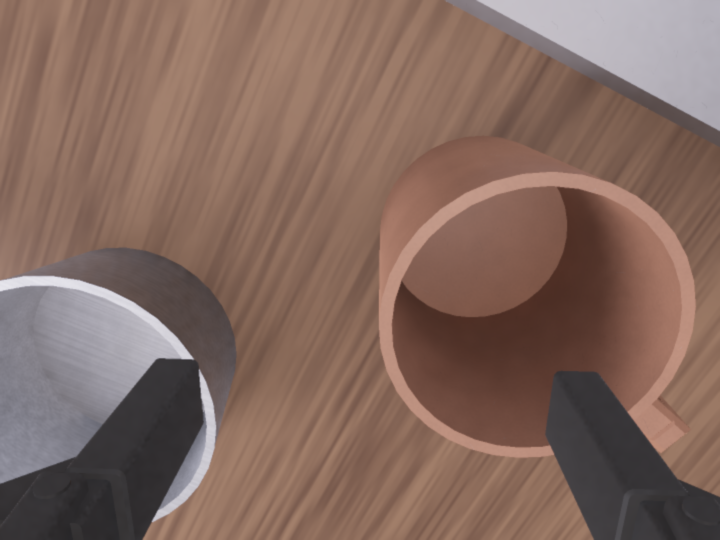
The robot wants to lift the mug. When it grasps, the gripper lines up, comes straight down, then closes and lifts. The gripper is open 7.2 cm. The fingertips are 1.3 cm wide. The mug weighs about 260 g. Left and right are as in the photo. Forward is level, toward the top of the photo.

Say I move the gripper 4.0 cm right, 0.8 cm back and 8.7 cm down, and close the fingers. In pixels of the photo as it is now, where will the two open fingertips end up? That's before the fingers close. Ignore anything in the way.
[388, 286] and [589, 291]

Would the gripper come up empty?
Yes.

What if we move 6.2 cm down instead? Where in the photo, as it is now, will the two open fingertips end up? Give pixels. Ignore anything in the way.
[262, 288] and [491, 294]

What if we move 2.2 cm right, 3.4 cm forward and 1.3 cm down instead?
[311, 222] and [658, 231]

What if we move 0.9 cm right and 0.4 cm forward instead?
[243, 375] and [594, 386]

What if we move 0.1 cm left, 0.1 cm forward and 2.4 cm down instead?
[226, 337] and [516, 346]
